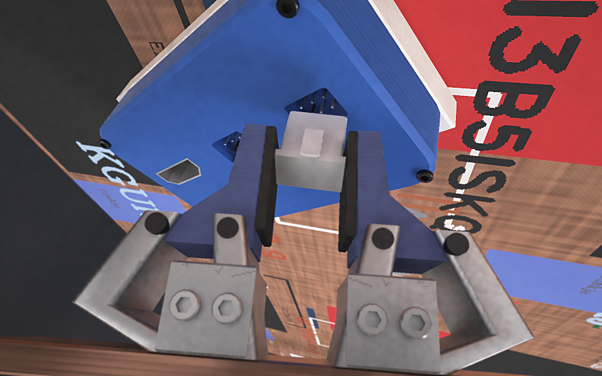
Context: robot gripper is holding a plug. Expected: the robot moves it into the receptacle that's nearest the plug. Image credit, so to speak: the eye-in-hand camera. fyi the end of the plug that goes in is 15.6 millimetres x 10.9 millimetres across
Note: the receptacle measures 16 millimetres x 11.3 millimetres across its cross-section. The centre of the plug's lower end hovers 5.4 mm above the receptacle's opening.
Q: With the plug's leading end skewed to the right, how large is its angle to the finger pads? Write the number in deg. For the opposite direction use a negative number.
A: 5.1

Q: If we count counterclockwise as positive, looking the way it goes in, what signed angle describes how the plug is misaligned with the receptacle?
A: -40.4°

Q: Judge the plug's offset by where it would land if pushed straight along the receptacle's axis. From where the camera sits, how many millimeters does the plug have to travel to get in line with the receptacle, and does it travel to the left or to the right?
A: 2.2 mm, to the left

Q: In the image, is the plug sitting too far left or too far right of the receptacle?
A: Right

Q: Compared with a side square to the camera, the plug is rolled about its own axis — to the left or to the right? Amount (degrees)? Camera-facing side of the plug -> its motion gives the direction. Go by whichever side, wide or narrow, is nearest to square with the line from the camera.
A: 6.2 deg left

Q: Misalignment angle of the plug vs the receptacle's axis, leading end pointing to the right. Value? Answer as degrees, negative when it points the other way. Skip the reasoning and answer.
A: -4.9

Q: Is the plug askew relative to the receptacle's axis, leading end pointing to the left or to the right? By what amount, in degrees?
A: 4.9 deg left

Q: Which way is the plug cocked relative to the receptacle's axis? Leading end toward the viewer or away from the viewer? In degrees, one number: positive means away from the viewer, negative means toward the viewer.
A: 5.3

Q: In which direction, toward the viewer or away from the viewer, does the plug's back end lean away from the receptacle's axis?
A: toward

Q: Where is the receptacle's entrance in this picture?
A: (315, 111)

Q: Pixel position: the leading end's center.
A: (317, 128)

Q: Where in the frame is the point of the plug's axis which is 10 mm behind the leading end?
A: (312, 154)

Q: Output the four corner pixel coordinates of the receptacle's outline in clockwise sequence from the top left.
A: (282, 107), (324, 86), (349, 114), (307, 132)

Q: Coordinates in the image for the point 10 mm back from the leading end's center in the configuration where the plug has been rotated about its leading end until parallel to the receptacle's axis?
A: (308, 155)

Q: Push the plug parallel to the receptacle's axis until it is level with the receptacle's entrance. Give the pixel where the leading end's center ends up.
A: (322, 114)
